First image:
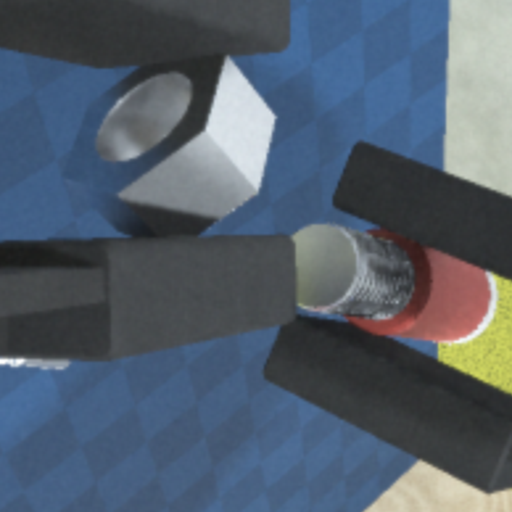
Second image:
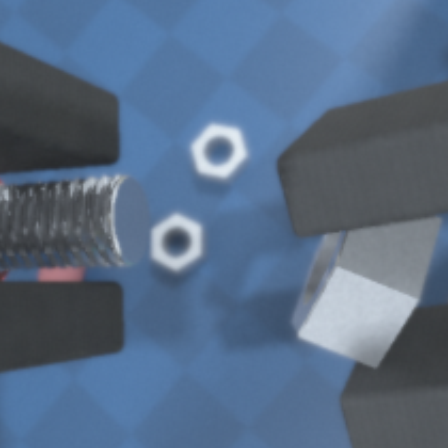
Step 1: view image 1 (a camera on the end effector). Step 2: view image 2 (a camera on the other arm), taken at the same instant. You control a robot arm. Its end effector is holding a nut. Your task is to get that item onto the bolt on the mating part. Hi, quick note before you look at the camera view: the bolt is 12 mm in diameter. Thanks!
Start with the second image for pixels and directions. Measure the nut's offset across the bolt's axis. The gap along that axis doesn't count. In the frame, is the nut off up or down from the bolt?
down
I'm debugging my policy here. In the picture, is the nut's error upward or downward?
Downward
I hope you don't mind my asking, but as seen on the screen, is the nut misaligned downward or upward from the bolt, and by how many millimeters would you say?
Downward, 6 mm
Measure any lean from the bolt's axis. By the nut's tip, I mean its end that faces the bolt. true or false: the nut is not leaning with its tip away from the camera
true
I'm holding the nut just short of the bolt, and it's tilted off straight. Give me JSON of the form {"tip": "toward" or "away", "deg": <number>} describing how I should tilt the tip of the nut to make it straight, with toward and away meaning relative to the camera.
{"tip": "away", "deg": 21}
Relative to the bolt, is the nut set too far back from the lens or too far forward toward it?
Too far back from the lens, 7 mm.
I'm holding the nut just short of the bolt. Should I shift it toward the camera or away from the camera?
I should shift it toward the camera.
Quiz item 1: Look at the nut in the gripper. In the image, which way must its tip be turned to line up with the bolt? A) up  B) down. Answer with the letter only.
B
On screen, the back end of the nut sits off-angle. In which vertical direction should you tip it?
Up
